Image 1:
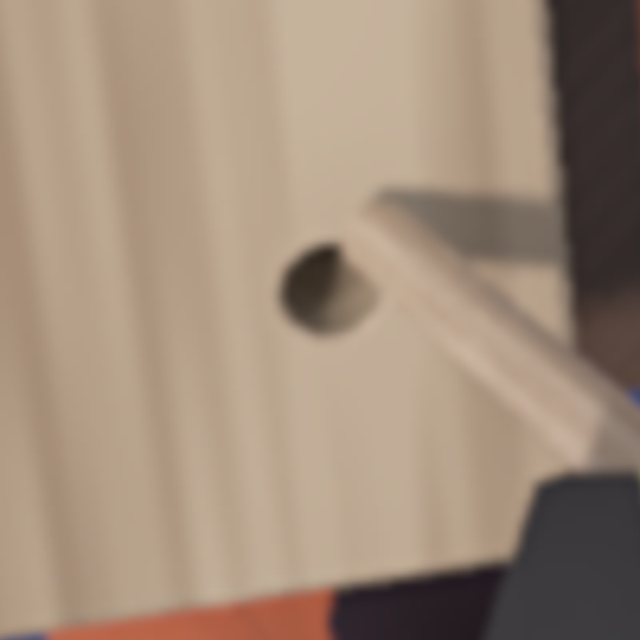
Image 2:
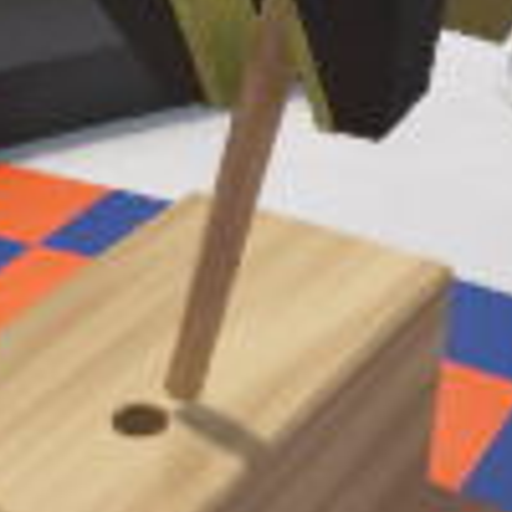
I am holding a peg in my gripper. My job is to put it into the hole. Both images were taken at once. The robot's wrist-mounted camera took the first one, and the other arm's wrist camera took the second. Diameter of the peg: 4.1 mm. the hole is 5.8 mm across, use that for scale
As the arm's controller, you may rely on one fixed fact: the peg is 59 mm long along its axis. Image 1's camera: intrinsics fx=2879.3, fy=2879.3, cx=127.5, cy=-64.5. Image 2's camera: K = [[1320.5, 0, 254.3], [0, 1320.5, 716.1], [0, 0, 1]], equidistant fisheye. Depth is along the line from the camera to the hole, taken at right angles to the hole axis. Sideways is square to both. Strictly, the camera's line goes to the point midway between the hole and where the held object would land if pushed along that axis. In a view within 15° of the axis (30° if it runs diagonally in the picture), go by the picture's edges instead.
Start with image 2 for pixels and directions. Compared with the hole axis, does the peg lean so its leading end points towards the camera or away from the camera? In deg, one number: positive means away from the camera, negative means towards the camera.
11

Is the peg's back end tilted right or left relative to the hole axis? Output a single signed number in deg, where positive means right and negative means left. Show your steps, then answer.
Leading end at (182, 387)
30 mm back along its center line: (248, 148)
If it were straight, that would be at (176, 114)
The difference has a component of 69.1 px right
At about 11.56 px/mm, that's 69.1 / 11.56 = 6.0 mm
Its back end leans asin(6.0 / 30) = 12° that way, so its leading end points left
Answer: 12

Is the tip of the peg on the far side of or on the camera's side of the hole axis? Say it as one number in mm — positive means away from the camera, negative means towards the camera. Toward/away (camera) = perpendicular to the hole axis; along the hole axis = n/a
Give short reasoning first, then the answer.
Image 2: leading end at (182, 387), hole at (140, 419)
Image 1: leading end at (376, 235), hole at (332, 291)
Let g be the gap along the axis, d the offset away from image 2's camera, and s the offset to the right in image 2
s ≈ 4.4 mm
In image 2 it looks 3.0 mm out along the axis: 0.81 g + 0.59 d - 0.01 s = 3.0
In image 1 it looks -2.0 mm out along the axis: 0.45 g - 0.83 d - 0.34 s = -2.0
Solving: g = 2.4 mm, d = 1.9 mm
Answer: 1.9
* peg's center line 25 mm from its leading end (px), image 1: (606, 436)
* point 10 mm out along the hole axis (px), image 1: (362, 372)
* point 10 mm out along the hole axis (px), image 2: (136, 336)
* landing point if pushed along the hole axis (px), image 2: (183, 406)
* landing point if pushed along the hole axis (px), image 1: (368, 217)

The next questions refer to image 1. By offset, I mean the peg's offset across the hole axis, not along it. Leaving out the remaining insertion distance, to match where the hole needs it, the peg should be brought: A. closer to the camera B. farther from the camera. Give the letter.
B
